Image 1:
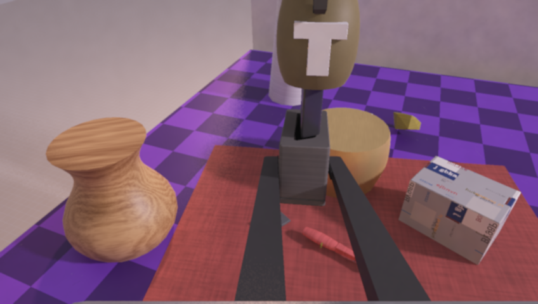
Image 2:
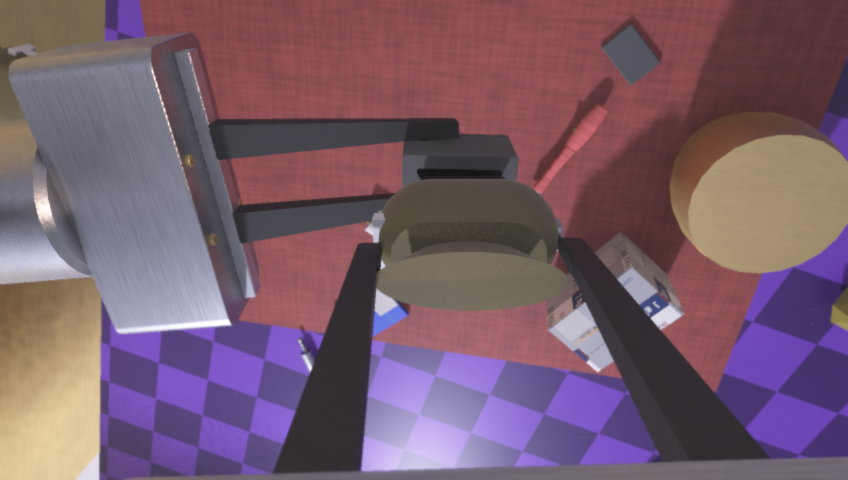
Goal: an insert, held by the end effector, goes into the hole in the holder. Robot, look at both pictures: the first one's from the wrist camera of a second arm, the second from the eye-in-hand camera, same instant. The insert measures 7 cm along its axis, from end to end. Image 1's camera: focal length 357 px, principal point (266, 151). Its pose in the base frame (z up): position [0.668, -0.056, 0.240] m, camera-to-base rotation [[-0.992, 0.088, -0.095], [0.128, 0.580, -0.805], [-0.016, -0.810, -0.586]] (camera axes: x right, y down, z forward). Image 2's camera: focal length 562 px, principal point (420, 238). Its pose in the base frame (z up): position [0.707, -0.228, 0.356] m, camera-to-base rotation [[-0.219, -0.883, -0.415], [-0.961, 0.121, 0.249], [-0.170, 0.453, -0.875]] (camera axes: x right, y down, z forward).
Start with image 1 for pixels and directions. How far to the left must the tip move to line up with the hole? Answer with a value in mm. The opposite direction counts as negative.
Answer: 1.6
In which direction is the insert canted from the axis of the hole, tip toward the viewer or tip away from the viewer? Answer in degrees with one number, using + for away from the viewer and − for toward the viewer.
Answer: 2
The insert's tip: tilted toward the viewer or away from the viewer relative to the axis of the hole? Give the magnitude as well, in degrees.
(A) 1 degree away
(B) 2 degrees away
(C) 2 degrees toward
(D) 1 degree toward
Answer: B
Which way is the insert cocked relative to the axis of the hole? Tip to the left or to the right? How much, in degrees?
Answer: 1 degree left
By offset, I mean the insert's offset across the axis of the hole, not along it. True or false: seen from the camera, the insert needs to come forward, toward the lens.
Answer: True
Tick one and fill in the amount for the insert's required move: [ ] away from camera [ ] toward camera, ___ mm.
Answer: Toward camera, 1.5 mm
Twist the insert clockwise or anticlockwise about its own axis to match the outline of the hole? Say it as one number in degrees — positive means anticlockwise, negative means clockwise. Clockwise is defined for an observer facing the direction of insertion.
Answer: -2
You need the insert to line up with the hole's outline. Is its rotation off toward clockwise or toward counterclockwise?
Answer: It's off toward counterclockwise.
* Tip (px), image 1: (309, 123)
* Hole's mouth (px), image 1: (305, 125)
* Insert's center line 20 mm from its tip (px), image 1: (312, 81)
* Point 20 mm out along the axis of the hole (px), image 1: (308, 82)
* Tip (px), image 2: (463, 185)
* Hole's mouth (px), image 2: (459, 180)
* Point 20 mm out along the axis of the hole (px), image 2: (462, 201)
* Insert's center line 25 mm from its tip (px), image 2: (465, 213)
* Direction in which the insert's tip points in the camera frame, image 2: [0.04, -0.47, 0.88]
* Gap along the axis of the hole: 0.7 mm
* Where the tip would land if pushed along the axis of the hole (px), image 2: (463, 184)
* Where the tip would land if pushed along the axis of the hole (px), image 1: (309, 124)
